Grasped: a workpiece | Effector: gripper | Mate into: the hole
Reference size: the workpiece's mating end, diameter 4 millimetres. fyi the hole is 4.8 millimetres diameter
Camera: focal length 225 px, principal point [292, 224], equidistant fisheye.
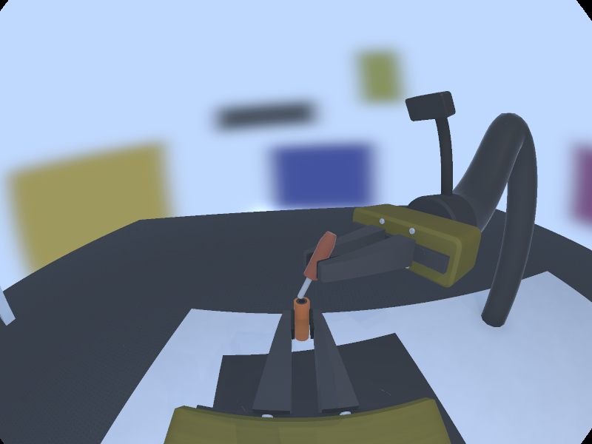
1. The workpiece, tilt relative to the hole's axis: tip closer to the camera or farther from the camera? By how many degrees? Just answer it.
closer, 6°
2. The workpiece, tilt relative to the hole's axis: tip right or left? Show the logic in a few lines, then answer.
Tip at [299, 297]
50 mm back along its center line: [331, 234]
If it were straight, that would be at [298, 229]
The difference has a component of 33.8 px right
At about 1.58 px/mm, that's 33.8 / 1.58 = 21.4 mm
Its rear end leans asin(21.4 / 50) = 25° that way, so its tip points left
Answer: left
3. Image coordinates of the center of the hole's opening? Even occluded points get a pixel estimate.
[301, 301]
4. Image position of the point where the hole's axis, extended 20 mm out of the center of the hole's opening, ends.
[301, 277]
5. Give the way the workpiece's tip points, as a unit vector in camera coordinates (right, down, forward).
[-0.40, 0.90, 0.16]
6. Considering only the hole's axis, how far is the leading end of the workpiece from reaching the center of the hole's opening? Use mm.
3.5 mm
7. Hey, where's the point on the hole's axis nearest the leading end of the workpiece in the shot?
[301, 297]
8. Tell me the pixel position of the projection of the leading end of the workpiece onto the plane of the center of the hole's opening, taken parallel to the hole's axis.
[299, 301]
